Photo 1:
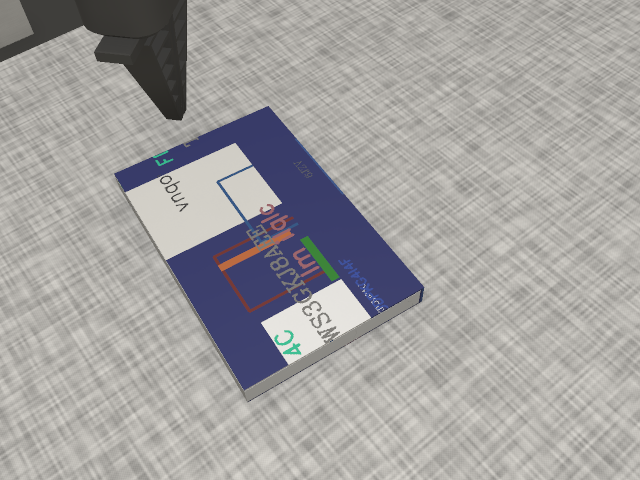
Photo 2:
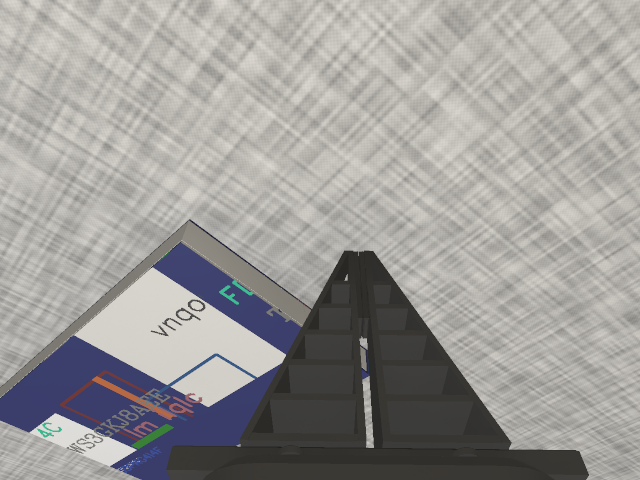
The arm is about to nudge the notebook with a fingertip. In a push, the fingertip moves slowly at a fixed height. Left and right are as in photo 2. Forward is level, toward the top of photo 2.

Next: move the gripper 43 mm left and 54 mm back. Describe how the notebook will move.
It slides, and turns clockwise by about 5° (seen from above).
